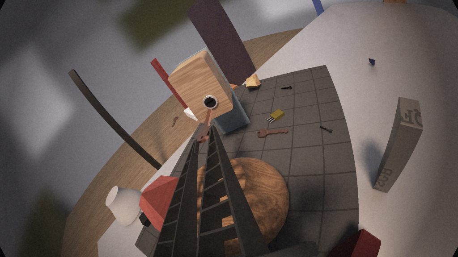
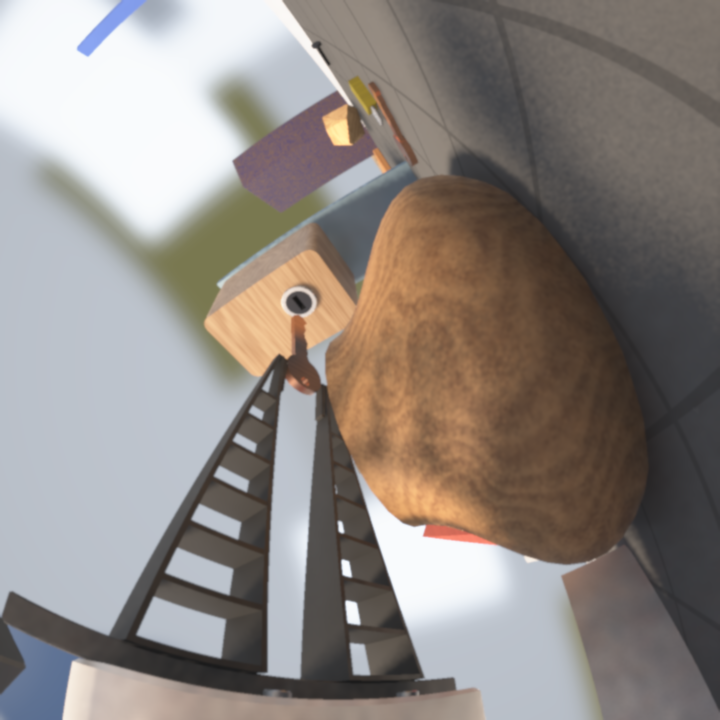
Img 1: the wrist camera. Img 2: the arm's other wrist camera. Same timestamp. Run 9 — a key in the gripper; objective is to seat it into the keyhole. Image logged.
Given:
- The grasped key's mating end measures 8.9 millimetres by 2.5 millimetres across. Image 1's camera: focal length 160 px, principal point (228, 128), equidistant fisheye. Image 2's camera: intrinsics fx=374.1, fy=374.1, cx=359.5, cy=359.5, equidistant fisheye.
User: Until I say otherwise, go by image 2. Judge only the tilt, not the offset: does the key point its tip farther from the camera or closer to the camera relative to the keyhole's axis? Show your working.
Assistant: If it were straight, the key would be seen about 31° from end-on
It's seen about 35° from end-on
Its rear end leans 35 - 31 = 4° farther from the camera, so its tip points closer to the camera
So: closer
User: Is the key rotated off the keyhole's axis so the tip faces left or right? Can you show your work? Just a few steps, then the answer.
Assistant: Tip at (299, 317)
50 mm back along its center line: (303, 388)
If it were straight, that would be at (292, 382)
The difference has a component of 10.8 px right
At about 2.45 px/mm, that's 10.8 / 2.45 = 4.4 mm
Its rear end leans asin(4.4 / 50) = 5° that way, so its tip points left
So: left
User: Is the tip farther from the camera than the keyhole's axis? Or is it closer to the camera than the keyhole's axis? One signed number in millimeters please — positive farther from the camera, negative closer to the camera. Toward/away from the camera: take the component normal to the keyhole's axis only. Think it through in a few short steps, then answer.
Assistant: Image 2: tip at (299, 317), keyhole at (299, 302)
Image 1: tip at (209, 110), keyhole at (210, 102)
Let g be the gap along the axis, d the offset away from image 2's camera, and s the offset to the right in image 2
s ≈ 1.0 mm
In image 2 it looks 7.5 mm out along the axis: 0.48 g + 0.87 d = 7.5
In image 1 it looks 0.8 mm across the axis (right is positive): -1.0 d - 0.07 s = 0.8
Solving: g = 17.2 mm, d = -0.9 mm
So: -0.9
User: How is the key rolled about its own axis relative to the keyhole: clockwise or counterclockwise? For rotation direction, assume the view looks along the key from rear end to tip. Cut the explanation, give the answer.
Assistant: counterclockwise
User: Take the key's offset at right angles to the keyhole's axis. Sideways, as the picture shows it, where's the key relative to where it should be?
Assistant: Too far right
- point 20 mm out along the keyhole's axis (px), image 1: (209, 110)
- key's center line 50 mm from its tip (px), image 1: (202, 140)
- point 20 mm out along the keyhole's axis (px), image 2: (296, 321)
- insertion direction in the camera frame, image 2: [-0.08, -0.61, 0.79]
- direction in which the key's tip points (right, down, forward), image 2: [-0.15, -0.66, 0.73]
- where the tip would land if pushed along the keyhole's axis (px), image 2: (301, 301)
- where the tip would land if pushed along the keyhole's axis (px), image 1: (210, 103)
